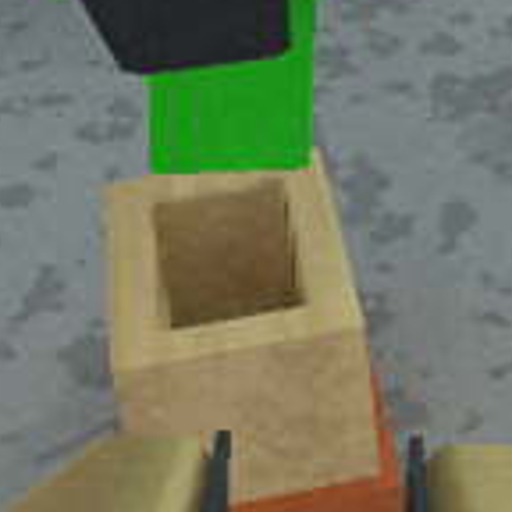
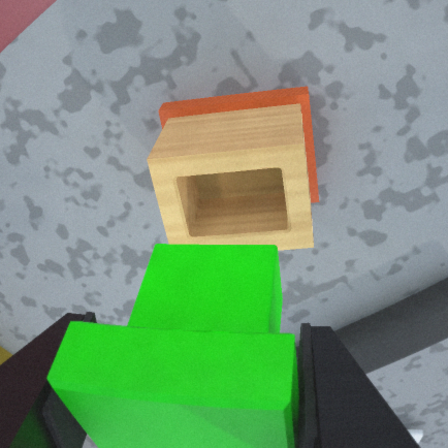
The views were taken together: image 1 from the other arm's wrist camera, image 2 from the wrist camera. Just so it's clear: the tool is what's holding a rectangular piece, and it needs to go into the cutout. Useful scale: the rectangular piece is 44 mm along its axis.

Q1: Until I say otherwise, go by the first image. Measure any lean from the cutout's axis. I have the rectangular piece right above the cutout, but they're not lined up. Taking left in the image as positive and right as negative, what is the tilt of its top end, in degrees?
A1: -7.3°

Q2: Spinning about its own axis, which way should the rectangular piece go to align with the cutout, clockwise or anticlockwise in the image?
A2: It should go anticlockwise.

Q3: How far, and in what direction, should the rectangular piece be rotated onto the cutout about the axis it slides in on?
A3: 2.7 degrees counterclockwise

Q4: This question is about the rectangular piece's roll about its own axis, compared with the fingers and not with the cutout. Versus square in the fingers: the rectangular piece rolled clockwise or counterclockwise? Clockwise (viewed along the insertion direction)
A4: Counterclockwise

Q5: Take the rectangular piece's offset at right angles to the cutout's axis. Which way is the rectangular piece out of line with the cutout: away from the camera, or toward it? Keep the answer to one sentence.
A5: It is out of line toward the camera.

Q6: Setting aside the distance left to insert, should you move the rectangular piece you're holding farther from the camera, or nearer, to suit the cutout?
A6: Farther

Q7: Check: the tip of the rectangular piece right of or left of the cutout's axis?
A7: Right

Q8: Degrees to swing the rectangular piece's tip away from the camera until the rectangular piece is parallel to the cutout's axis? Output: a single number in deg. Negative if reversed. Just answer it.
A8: -3.6

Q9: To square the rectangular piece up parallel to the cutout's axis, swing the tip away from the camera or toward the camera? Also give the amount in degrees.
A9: 3.6° toward
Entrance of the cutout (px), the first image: (224, 249)
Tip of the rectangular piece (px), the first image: (225, 109)
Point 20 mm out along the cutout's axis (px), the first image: (203, 126)
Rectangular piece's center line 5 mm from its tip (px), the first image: (225, 76)
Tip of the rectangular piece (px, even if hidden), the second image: (220, 271)
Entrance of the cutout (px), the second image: (233, 205)
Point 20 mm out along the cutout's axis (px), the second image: (224, 252)
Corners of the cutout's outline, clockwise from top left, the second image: (174, 178), (281, 168), (289, 231), (189, 238)
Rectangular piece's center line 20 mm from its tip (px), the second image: (206, 343)
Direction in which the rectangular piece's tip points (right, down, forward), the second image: [0.11, -0.54, 0.84]
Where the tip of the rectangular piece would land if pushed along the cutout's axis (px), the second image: (230, 215)
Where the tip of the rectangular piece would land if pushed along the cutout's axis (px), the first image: (248, 250)
